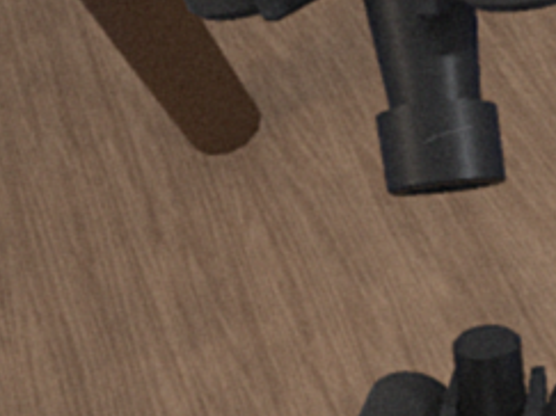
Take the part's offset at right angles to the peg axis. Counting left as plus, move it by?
-2 mm

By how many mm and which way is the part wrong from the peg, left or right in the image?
2 mm left

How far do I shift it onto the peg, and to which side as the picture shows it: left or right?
2 mm to the right

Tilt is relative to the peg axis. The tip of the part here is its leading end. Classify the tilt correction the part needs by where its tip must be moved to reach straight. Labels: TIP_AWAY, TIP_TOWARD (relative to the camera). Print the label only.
TIP_AWAY

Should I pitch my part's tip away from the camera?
Yes.

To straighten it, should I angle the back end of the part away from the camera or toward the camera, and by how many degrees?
Toward the camera, 19.3 degrees

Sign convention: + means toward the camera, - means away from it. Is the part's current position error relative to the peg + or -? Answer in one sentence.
The error is +.

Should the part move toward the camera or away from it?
away
